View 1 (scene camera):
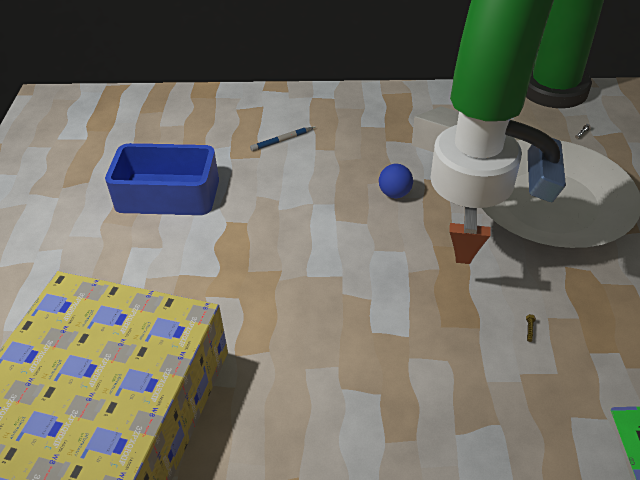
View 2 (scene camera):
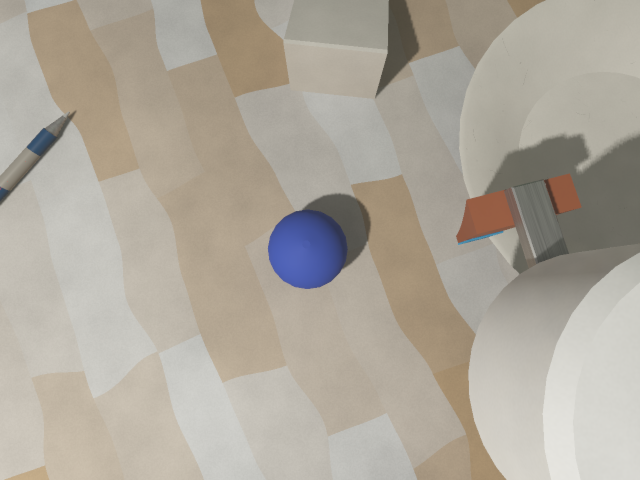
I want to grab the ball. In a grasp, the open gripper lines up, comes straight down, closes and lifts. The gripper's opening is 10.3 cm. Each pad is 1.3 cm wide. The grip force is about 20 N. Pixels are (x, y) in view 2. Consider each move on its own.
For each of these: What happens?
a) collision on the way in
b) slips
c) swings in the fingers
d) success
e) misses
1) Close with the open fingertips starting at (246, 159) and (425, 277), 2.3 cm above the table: b
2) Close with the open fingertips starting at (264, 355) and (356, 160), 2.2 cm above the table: d
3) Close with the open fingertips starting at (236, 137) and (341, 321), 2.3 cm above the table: d
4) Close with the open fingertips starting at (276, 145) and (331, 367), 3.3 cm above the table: b
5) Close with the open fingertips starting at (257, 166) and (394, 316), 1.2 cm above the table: d
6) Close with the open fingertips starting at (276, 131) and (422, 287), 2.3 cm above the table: e
